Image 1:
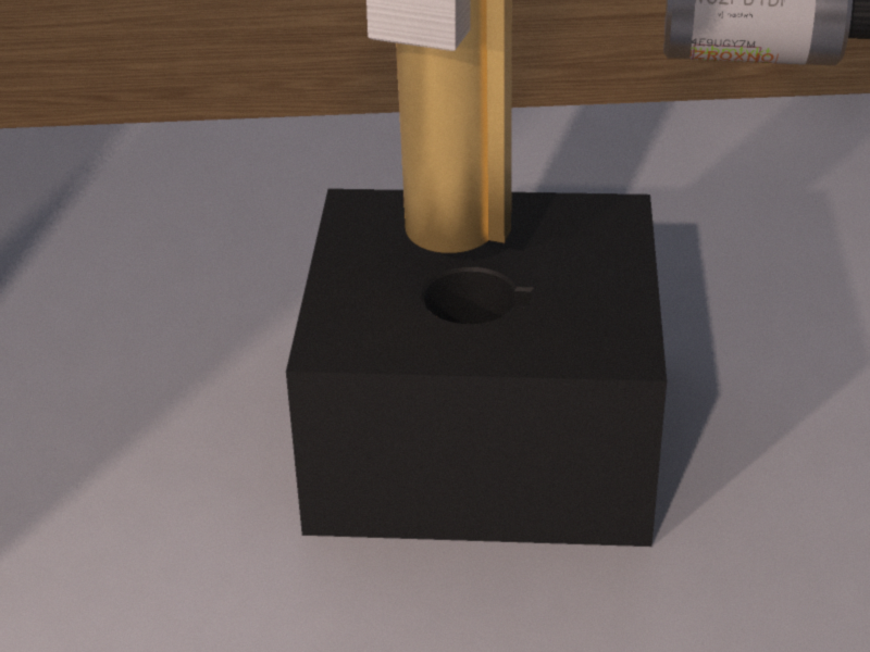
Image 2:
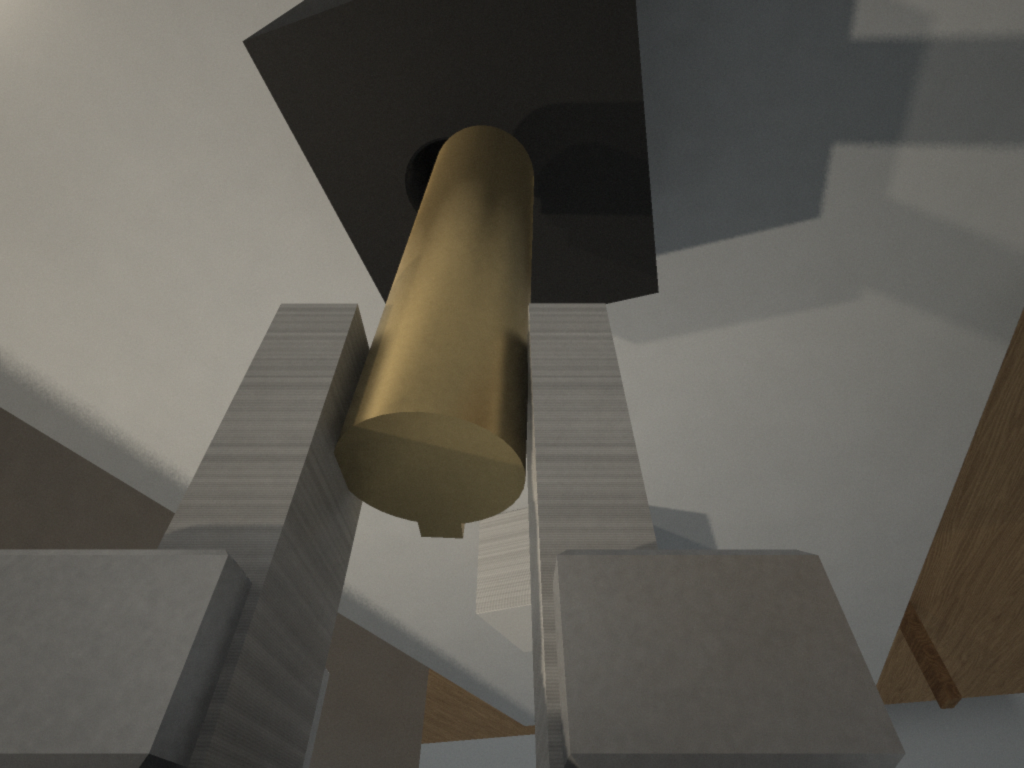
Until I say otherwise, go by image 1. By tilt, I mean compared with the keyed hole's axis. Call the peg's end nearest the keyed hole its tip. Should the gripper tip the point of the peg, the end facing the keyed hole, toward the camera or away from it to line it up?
Toward the camera

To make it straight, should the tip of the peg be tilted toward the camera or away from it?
The tip should be tilted 2.4° toward the camera.

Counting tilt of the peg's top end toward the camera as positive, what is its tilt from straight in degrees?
2.4°

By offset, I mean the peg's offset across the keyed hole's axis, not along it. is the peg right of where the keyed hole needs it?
no

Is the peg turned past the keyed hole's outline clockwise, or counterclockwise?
clockwise

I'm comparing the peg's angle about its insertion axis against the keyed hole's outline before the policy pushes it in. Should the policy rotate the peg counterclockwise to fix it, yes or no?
Yes.

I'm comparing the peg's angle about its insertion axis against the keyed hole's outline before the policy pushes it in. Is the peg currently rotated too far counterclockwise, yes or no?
No.

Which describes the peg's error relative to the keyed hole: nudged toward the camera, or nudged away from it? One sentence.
It's nudged away from the camera.

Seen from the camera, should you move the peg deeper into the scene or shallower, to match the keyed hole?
Shallower

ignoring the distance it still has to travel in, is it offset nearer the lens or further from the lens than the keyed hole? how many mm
further from the lens, 12 mm
